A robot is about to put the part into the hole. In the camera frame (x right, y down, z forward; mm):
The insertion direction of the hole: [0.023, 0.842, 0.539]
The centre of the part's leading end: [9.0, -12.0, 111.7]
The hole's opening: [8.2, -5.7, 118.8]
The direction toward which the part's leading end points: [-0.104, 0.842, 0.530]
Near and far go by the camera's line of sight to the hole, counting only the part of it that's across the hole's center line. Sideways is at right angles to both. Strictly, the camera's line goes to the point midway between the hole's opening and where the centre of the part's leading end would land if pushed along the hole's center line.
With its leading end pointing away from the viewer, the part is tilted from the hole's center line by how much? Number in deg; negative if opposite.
-1.0
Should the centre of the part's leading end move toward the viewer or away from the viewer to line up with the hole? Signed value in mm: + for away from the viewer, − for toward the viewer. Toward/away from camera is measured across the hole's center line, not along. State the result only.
+2.5
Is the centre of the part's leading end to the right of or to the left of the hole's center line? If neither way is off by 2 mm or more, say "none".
none
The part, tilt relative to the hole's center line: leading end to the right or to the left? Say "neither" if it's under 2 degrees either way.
left
